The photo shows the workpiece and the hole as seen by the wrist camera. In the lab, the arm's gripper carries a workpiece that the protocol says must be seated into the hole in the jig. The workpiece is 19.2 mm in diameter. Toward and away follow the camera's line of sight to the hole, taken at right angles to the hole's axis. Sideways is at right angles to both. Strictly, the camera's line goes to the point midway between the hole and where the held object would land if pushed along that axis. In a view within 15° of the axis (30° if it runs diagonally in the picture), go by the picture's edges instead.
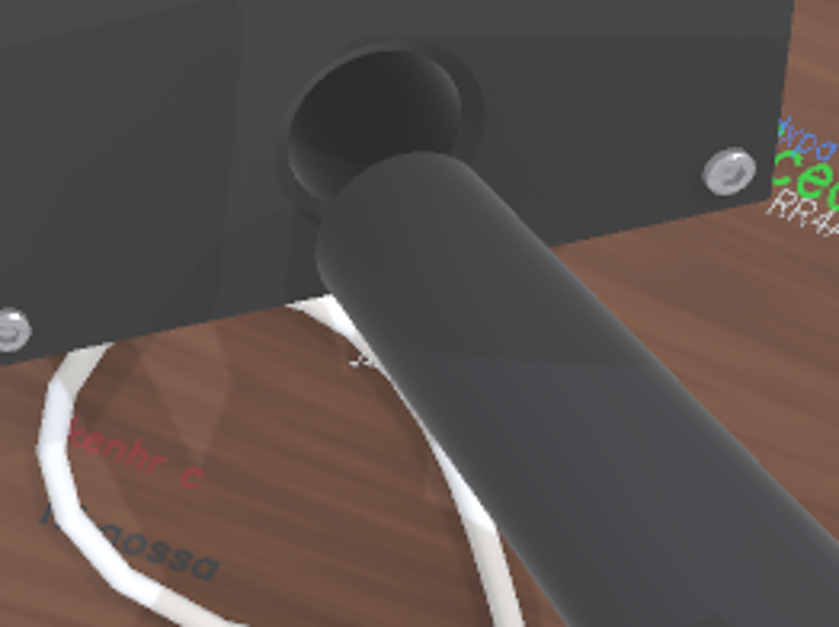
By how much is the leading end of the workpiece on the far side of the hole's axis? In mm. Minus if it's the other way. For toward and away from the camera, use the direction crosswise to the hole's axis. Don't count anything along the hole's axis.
4
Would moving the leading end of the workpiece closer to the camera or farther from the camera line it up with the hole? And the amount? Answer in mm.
Closer, 4 mm
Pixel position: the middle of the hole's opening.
[379, 140]
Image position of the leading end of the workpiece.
[397, 228]
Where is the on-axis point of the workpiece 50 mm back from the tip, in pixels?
[614, 488]
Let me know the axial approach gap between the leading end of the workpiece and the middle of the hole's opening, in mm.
12 mm
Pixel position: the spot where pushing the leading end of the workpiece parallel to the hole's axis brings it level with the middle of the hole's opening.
[367, 178]
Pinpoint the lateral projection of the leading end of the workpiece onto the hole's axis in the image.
[410, 189]
